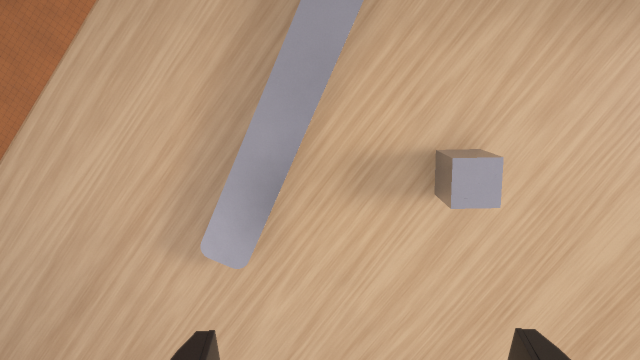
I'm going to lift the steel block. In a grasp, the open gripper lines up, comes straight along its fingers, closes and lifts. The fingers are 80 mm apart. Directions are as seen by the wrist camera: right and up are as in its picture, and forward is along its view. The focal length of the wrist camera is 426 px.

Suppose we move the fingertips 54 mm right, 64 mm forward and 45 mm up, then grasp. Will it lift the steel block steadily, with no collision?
Yes

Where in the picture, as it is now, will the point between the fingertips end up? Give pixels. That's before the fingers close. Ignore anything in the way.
[474, 181]

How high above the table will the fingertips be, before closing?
19 mm

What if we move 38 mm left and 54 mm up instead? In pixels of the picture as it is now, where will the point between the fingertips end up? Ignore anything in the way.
[224, 147]

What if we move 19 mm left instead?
[294, 345]

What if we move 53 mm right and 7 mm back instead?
[570, 356]

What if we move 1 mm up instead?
[363, 341]

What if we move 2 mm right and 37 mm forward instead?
[359, 306]

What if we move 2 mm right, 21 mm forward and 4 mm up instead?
[363, 308]

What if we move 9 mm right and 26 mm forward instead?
[382, 316]
